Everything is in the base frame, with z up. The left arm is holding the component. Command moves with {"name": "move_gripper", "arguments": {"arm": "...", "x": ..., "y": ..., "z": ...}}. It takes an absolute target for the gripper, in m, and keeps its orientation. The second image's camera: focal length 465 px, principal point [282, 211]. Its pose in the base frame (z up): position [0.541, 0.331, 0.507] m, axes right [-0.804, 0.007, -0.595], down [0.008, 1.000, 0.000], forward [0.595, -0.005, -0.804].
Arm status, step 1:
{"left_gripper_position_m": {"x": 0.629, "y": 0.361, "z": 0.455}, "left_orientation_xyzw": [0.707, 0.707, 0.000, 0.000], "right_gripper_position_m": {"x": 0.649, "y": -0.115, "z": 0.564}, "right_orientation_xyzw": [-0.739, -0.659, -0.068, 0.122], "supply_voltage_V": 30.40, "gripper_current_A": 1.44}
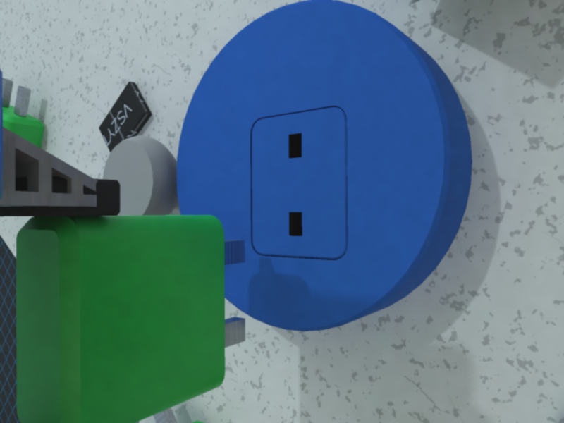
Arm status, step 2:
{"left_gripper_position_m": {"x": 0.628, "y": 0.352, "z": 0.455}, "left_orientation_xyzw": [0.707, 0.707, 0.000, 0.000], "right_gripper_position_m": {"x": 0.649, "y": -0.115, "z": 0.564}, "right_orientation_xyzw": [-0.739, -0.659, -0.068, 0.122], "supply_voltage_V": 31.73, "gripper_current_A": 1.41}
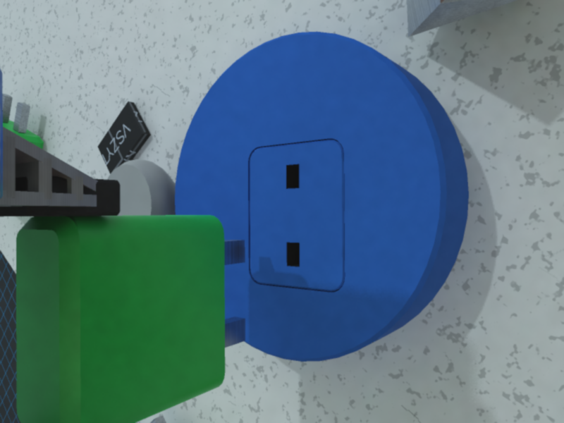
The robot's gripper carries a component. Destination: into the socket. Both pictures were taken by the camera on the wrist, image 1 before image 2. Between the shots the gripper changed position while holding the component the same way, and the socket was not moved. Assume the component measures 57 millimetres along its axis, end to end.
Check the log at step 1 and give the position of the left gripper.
{"x": 0.629, "y": 0.361, "z": 0.455}
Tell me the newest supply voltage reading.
31.73 V
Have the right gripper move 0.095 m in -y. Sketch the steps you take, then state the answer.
Now at {"x": 0.649, "y": -0.115, "z": 0.564}
Move by {"x": 0.000, "y": -0.095, "z": 0.000}
x: 0.649 + 0.000 = 0.649
y: -0.115 - 0.095 = -0.210
z: 0.564 + 0.000 = 0.564
Final answer: {"name": "move_gripper", "arguments": {"arm": "right", "x": 0.649, "y": -0.210, "z": 0.564}}
